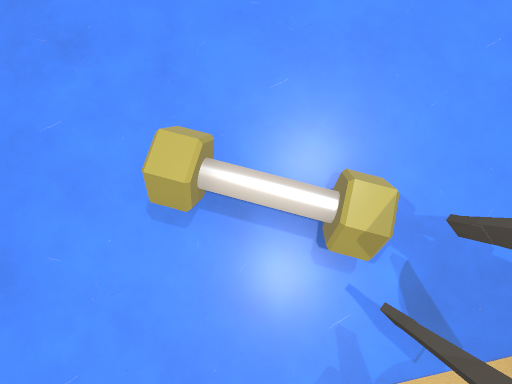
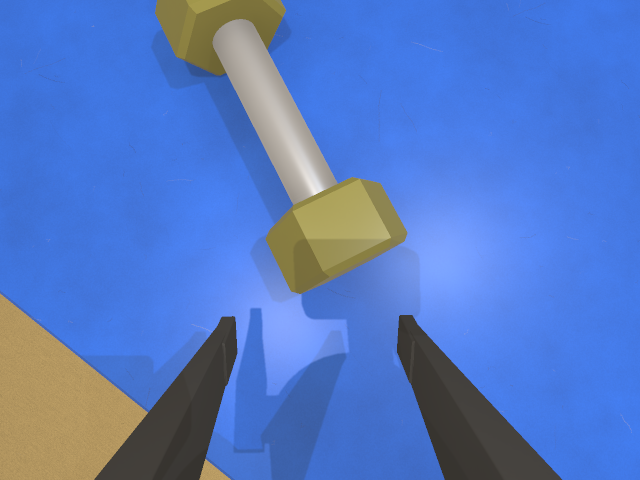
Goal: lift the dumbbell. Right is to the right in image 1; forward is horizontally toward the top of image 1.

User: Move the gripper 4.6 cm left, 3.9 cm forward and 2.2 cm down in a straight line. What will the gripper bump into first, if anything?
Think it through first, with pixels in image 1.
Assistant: Path of the gripper's tip: (422, 267) to (332, 208)
Height above the table: 5.7 cm to 3.5 cm
After 3.1 cm, a finger hits the dumbbell at (397, 193).
Answer: The dumbbell
